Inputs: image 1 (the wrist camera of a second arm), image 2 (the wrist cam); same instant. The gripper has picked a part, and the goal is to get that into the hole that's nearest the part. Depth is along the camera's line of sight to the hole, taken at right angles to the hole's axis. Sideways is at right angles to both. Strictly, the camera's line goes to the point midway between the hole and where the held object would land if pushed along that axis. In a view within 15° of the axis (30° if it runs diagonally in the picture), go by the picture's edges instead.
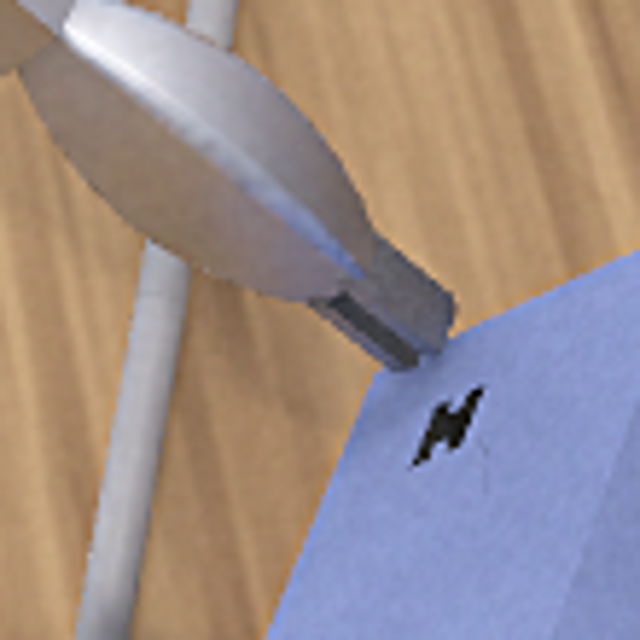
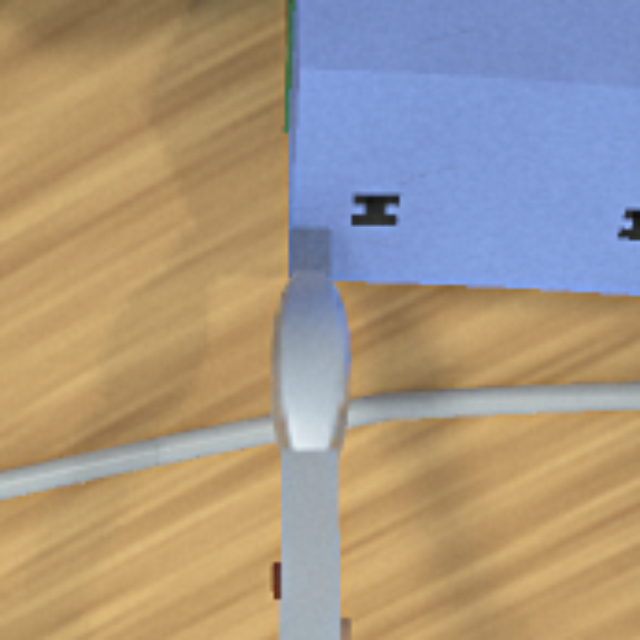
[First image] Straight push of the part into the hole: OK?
No. Turn the part 2° clockwise, as seen from its back end. Move the part 0.003 m toward the bottom of the picture and 0.006 m nearer to the camera. Then slide it straight in.

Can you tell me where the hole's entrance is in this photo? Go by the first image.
(448, 426)

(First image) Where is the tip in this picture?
(432, 342)

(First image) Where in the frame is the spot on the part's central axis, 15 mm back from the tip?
(218, 168)

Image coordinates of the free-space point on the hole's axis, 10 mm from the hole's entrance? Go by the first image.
(309, 311)

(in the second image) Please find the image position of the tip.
(310, 238)

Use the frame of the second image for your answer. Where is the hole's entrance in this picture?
(375, 210)

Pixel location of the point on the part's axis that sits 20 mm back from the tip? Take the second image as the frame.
(310, 408)

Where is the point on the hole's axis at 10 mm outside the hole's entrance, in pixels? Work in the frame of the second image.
(379, 287)

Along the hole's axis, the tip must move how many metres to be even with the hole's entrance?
0.001 m

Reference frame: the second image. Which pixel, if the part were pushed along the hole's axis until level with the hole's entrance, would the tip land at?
(310, 228)

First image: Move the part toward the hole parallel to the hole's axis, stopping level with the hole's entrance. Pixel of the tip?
(450, 356)
